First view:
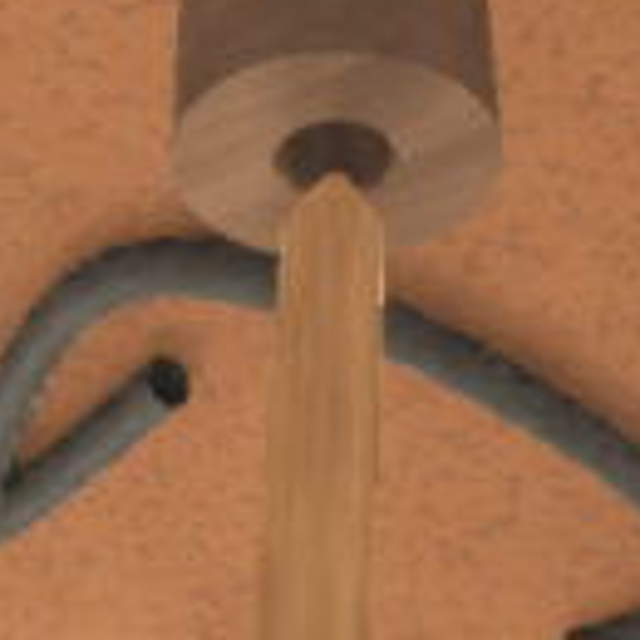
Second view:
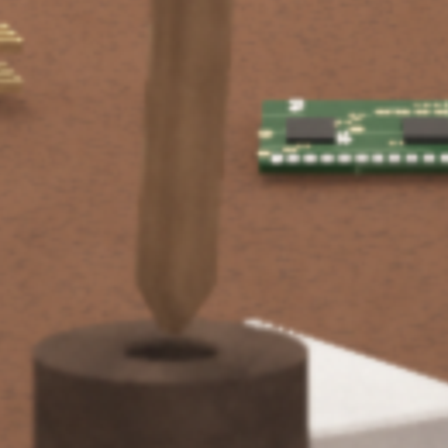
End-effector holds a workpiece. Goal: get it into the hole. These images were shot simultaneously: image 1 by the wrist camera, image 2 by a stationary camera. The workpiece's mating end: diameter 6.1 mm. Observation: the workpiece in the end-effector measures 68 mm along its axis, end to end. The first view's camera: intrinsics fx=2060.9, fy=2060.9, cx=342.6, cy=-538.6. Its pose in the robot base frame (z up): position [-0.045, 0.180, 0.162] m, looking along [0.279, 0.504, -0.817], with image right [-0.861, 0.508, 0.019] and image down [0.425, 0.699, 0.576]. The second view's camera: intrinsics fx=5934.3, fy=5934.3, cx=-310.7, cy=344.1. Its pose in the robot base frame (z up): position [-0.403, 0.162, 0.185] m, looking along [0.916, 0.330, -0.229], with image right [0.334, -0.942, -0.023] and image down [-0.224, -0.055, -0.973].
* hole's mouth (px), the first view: (336, 161)
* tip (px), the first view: (336, 180)
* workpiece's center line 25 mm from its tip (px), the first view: (314, 597)
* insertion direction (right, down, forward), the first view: [-0.02, -0.58, 0.82]
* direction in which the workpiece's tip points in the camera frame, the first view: [0.04, -0.55, 0.83]
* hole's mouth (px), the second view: (170, 349)
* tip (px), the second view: (171, 331)
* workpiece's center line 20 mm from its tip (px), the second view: (188, 62)
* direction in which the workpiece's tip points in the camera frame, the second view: [-0.04, 0.98, 0.22]
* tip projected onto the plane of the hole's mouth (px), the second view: (171, 349)
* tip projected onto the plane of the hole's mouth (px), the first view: (335, 160)
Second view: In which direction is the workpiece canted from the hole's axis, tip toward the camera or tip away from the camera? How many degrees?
toward, 1.1°
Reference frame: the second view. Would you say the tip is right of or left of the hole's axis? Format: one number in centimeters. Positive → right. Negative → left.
0.0
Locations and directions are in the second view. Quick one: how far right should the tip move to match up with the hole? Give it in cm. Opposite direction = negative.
0.0
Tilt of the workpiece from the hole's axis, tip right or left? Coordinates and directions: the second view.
left
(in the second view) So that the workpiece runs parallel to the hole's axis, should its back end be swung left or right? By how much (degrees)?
left, 3.7°
